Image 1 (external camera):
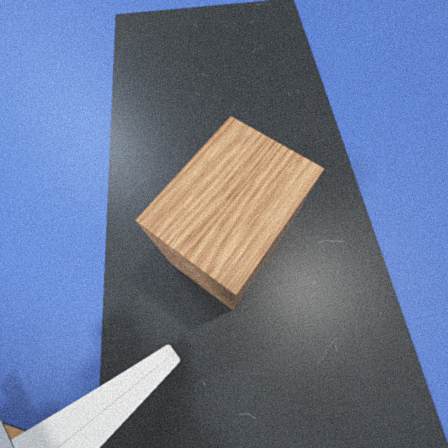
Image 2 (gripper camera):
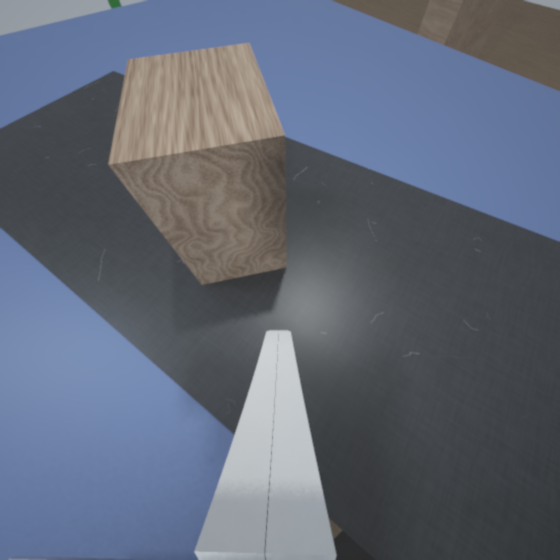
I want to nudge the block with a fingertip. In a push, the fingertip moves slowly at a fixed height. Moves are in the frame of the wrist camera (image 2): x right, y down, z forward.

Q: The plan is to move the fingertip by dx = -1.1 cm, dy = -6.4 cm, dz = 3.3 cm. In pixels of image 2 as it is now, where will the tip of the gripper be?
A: (263, 231)

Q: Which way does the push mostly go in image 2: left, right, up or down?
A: up

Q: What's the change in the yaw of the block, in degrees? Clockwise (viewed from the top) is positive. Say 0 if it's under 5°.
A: -14

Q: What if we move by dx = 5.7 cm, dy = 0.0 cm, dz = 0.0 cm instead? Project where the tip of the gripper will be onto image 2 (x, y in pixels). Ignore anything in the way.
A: (380, 332)

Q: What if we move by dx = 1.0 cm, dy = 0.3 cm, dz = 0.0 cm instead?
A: (296, 339)
